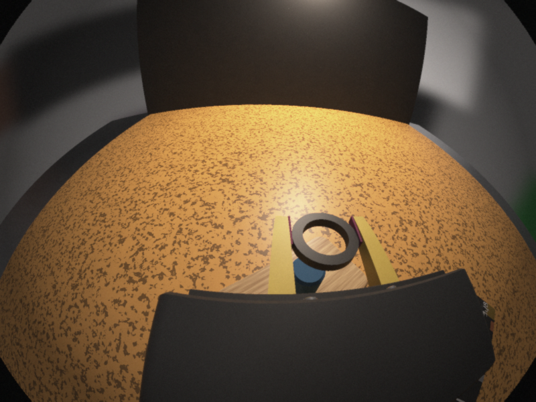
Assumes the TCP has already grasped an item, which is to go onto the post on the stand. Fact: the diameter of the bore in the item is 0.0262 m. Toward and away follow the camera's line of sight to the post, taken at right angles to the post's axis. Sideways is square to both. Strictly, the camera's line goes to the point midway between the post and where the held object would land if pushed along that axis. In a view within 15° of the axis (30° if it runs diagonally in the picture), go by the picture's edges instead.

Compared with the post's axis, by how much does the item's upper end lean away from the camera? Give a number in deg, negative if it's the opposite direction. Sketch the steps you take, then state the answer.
Leading end at [323, 242]
10 mm back along its center line: [328, 230]
If it were straight, that would be at [328, 231]
The difference has a component of 0.8 px away from the camera
At about 1.38 px/mm, that's 0.8 / 1.38 = 0.6 mm
Its upper end leans asin(0.6 / 10) = 3° that way, so its leading end points toward the camera
So: 3

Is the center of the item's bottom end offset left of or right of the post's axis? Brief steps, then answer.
Leading end at [323, 242], post at [308, 268]
Gap along the axis ≈ 33.5 mm
Pushed straight on, it lands at [311, 271]
Its miss has a component of 3.9 px right
Scale that way ≈ 1.41 px/mm
Offset = 3.9 / 1.41 = 2.8 mm
So: Right

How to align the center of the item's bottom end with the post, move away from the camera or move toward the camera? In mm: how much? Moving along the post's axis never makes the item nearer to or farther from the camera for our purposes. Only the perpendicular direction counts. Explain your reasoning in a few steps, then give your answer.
Leading end at [323, 242], post at [308, 268]
Gap along the axis ≈ 33.5 mm
Pushed straight on, it lands at [311, 271]
Its miss has a component of 1.3 px toward the camera
Scale that way ≈ 1.22 px/mm
Offset = 1.3 / 1.22 = 1.1 mm
So: Away, 1.1 mm
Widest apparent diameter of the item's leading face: 66 px
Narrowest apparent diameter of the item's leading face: 49 px
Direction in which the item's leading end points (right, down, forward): [-0.04, 0.79, 0.61]
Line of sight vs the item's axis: 43°
